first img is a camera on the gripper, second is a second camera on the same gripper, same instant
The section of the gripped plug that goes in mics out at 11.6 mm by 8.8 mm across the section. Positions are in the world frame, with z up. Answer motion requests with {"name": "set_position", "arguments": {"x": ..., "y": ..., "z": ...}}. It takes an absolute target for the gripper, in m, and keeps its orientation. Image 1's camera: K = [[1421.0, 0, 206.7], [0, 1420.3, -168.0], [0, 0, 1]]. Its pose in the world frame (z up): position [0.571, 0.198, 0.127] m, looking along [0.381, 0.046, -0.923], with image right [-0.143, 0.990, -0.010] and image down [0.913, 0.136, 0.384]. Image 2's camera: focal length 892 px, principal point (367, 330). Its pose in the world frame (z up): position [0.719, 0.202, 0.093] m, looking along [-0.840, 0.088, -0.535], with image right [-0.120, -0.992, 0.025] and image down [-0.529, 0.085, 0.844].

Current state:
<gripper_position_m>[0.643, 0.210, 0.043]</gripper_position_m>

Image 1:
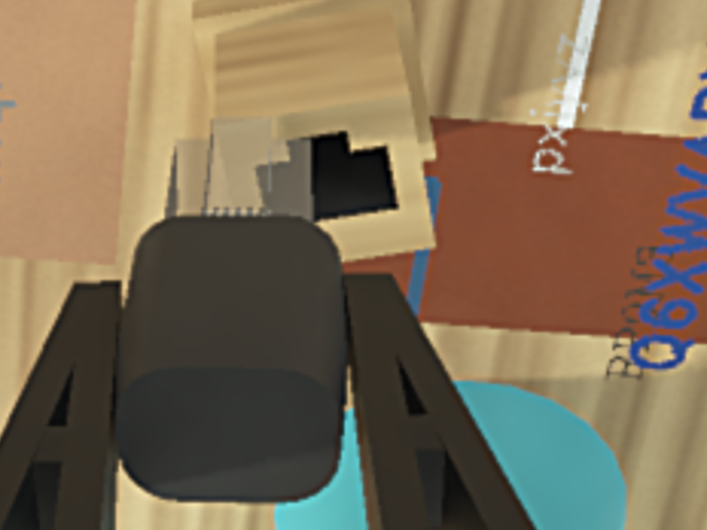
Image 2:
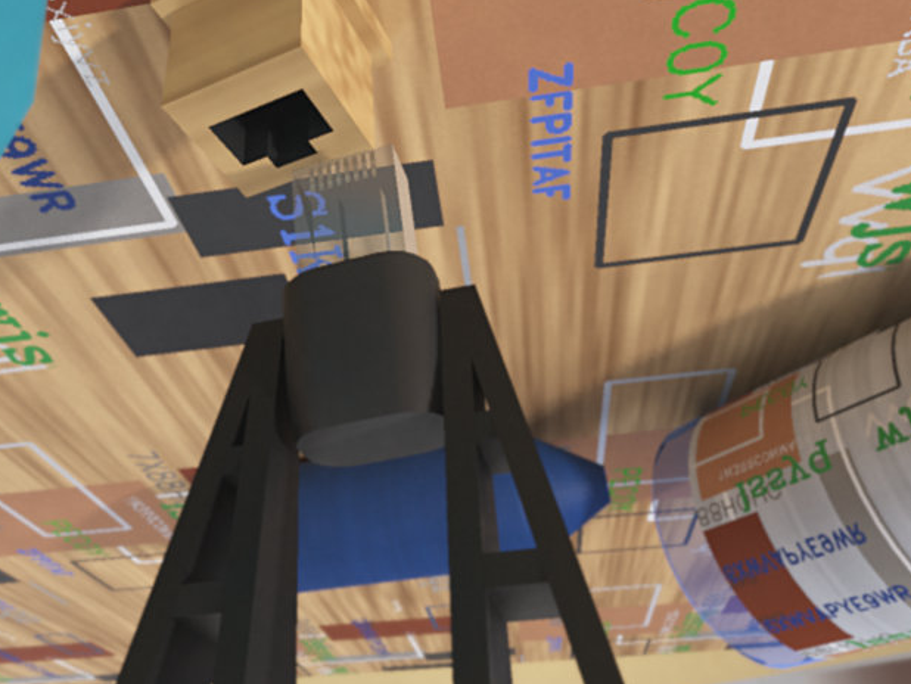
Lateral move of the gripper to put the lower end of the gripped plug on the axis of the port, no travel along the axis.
{"name": "set_position", "arguments": {"x": 0.647, "y": 0.218, "z": 0.043}}
